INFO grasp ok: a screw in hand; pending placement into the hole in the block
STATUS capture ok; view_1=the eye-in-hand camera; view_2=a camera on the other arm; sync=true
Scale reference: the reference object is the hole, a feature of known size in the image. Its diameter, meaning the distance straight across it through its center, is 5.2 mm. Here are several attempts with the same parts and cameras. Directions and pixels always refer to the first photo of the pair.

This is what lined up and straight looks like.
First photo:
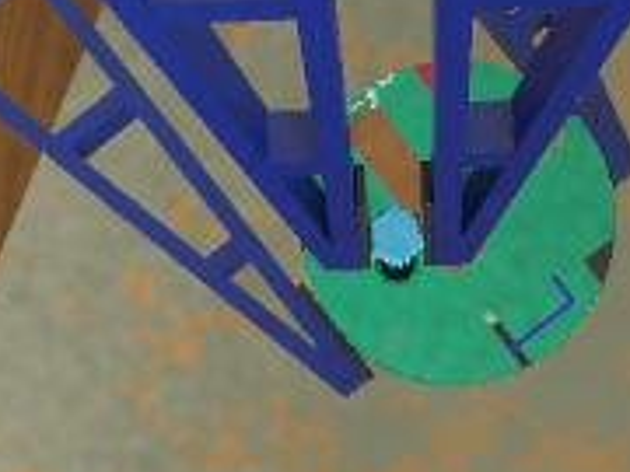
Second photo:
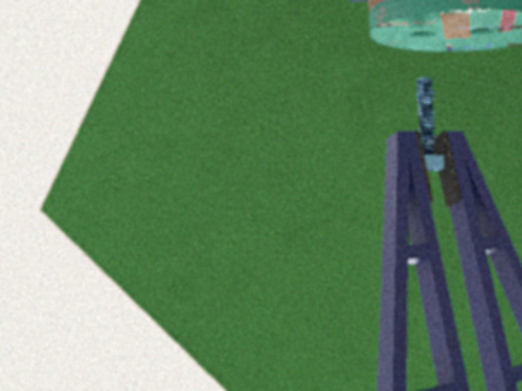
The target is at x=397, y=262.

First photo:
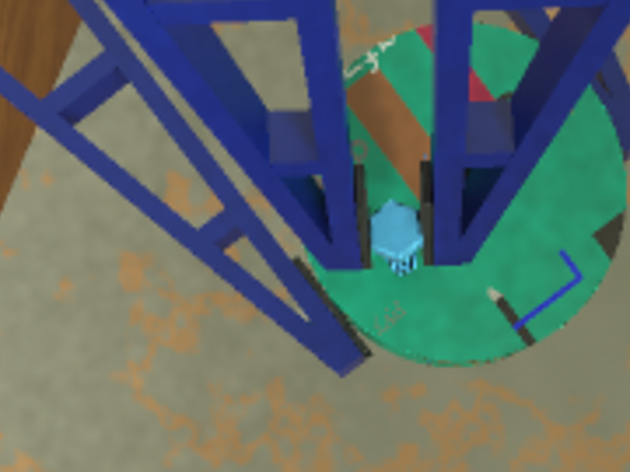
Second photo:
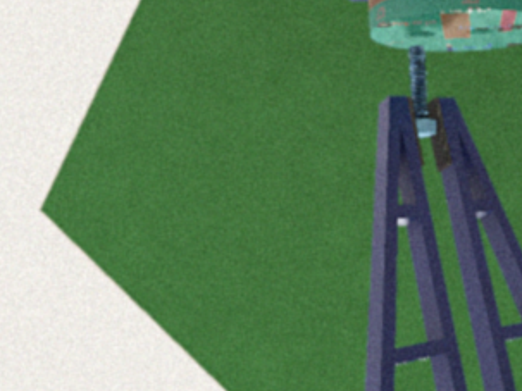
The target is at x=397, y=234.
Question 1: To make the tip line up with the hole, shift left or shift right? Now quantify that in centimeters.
0.1 cm left
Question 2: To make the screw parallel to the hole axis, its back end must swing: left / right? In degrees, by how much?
2 degrees right
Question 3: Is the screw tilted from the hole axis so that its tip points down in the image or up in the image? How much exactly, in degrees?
4 degrees down
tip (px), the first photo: x=402, y=260
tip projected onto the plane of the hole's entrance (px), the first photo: x=402, y=262
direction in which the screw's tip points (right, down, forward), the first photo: [0.02, -0.04, 1.00]

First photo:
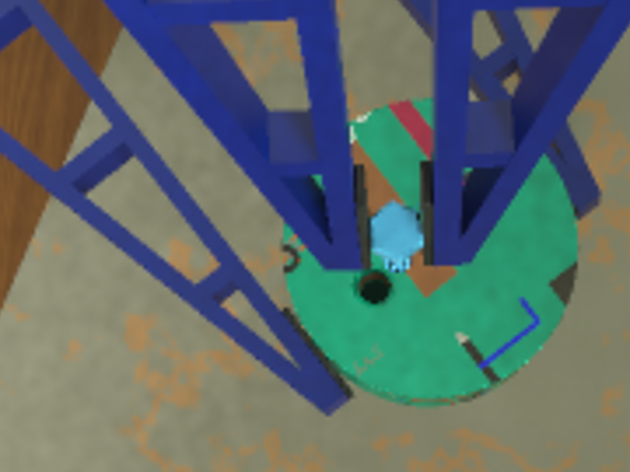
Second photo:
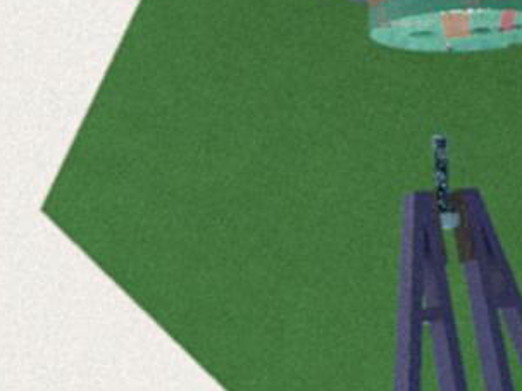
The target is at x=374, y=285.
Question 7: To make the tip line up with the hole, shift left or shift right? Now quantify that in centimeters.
0.4 cm left
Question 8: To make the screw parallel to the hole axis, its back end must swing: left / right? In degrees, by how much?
0 degrees
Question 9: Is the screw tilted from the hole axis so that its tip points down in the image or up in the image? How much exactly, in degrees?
0 degrees
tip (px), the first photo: x=397, y=258
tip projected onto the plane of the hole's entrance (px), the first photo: x=398, y=284
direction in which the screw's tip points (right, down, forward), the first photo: [-0.02, -0.06, 1.00]

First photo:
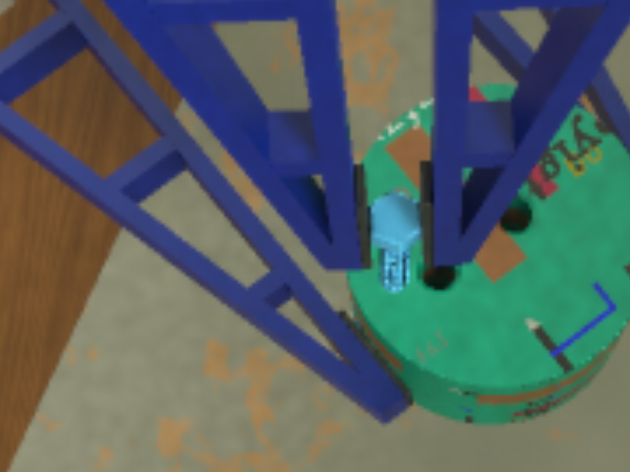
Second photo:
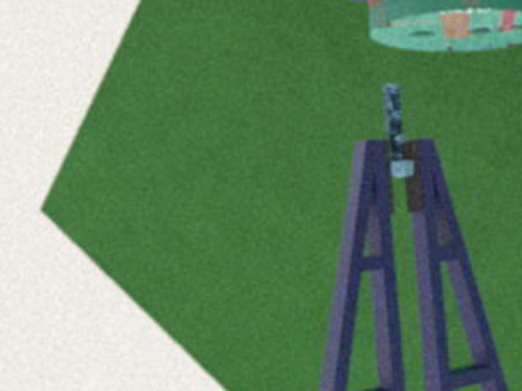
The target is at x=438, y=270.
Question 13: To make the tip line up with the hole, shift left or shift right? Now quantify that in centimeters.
0.6 cm right
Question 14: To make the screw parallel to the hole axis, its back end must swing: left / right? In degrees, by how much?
2 degrees left
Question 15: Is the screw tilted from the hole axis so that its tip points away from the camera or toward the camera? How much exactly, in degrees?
2 degrees toward
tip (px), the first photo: x=393, y=278
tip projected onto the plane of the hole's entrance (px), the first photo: x=395, y=303
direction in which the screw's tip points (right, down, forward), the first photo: [-0.03, 0.13, 0.99]

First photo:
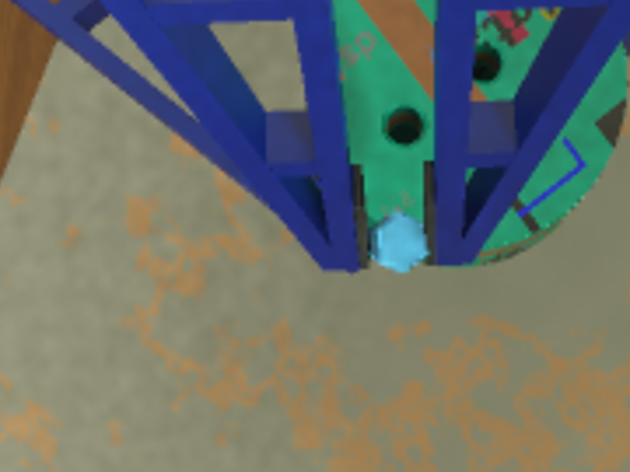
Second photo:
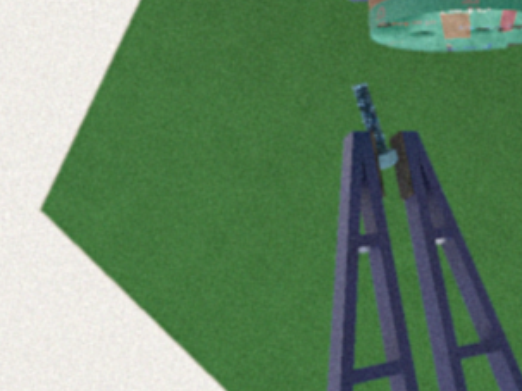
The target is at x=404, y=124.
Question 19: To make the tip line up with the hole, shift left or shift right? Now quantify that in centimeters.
0.8 cm right
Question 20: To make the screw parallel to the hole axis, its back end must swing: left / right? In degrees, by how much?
21 degrees left
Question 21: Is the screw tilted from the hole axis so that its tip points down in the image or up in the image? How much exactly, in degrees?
5 degrees up
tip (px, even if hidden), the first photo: x=346, y=244
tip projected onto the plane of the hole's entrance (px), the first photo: x=349, y=252
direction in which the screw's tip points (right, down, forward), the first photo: [-0.37, -0.20, 0.91]

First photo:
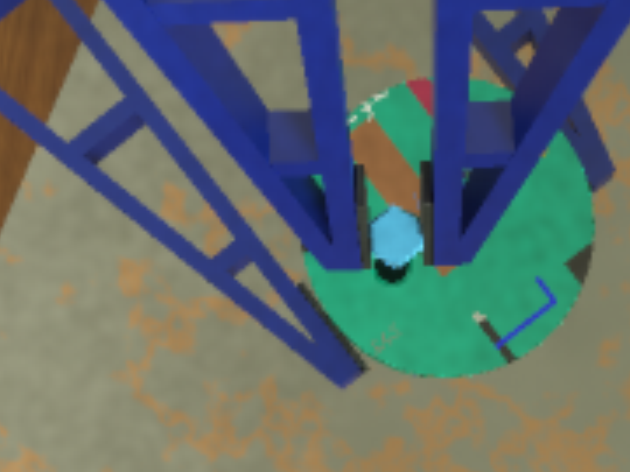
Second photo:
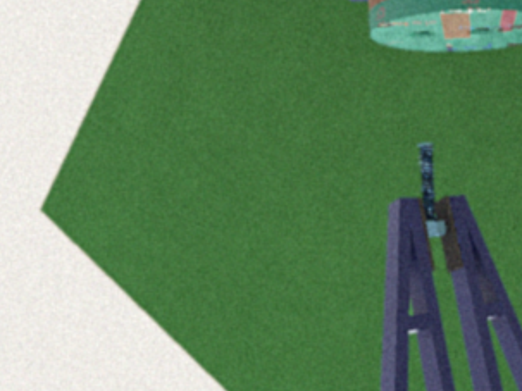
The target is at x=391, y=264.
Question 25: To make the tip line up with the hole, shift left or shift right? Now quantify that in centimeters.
0.0 cm
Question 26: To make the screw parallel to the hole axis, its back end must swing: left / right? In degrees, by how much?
0 degrees
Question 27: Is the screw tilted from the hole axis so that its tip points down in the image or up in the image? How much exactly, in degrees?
0 degrees
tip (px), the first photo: x=394, y=252
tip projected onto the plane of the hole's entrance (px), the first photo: x=392, y=268
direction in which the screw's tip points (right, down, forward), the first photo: [-0.04, -0.13, 0.99]
